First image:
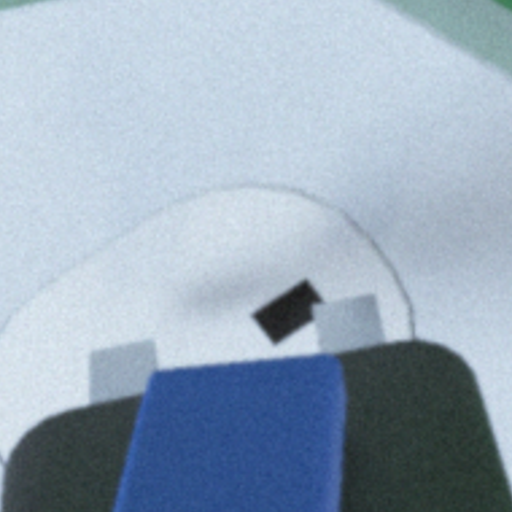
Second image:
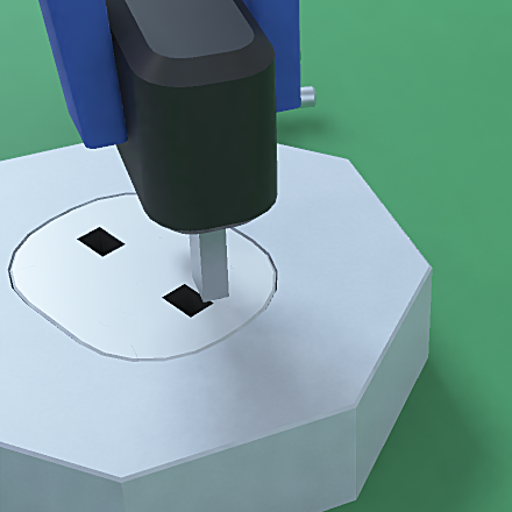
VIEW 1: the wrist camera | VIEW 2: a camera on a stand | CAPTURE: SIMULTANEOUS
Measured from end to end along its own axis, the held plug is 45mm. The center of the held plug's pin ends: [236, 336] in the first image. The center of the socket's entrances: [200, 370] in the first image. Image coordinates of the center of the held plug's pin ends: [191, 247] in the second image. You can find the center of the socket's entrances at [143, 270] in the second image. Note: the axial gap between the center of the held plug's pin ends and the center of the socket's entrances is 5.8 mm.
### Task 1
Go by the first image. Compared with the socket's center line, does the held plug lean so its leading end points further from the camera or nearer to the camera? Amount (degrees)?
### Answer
1° further
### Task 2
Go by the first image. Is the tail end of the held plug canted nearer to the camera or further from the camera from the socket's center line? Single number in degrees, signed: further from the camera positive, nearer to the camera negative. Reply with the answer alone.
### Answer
-1
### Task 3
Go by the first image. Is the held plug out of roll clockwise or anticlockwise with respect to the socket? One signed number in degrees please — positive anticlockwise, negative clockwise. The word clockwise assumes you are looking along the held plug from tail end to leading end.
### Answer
-25
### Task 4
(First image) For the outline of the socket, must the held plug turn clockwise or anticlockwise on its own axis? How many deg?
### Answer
25° anticlockwise
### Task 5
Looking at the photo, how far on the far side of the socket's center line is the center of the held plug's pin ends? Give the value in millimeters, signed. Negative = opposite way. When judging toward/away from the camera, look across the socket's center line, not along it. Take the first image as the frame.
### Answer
-7.6
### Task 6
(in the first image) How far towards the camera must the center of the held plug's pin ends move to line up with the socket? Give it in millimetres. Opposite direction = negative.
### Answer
-7.6
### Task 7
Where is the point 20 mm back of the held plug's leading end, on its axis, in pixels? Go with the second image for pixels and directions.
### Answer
[183, 142]
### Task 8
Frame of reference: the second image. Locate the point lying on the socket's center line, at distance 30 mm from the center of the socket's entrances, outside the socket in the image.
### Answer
[123, 112]
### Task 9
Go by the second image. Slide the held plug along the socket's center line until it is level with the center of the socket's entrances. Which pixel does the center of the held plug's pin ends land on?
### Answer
[194, 275]
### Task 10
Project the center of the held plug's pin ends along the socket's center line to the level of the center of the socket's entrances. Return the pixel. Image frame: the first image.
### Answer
[232, 301]
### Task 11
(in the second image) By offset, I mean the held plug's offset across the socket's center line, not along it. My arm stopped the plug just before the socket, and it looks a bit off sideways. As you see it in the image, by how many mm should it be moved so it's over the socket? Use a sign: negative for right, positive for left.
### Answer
+7.9 mm
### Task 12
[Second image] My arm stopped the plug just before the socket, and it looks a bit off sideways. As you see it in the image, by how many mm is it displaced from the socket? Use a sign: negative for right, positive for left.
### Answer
-7.9 mm
